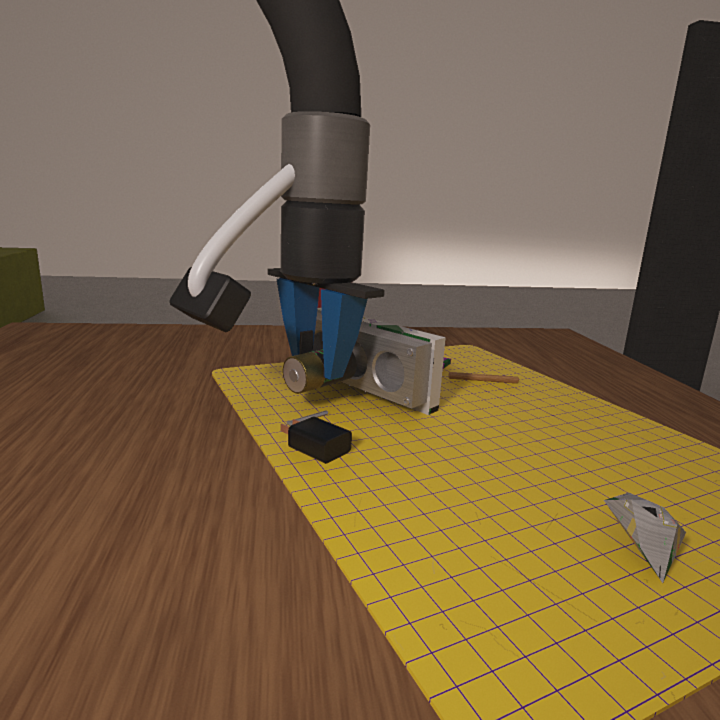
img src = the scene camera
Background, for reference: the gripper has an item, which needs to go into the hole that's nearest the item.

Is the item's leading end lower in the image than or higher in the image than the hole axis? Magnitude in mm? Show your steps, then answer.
Tip at (344, 362), hole at (352, 359)
Gap along the axis ≈ 10.8 mm
Pushed straight in, it lands at (352, 359)
Its miss has a component of 0.2 px toward the bottom of the picture
Scale that way ≈ 1.05 px/mm
Offset = 0.2 / 1.05 = 0.2 mm
=> Lower, 0.2 mm
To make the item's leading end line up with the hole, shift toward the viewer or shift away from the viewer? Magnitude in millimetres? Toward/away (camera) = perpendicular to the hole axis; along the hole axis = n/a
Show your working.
Tip at (344, 362), hole at (352, 359)
Gap along the axis ≈ 10.8 mm
Pushed straight in, it lands at (352, 359)
Its miss has a component of 0.2 px away from the viewer
Scale that way ≈ 0.72 px/mm
Offset = 0.2 / 0.72 = 0.3 mm
=> Toward, 0.3 mm
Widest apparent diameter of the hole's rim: 36 px
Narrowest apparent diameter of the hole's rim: 25 px
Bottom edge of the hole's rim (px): (357, 377)
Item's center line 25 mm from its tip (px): (325, 367)
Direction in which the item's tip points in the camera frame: [0.69, -0.19, 0.70]
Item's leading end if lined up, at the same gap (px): (344, 361)
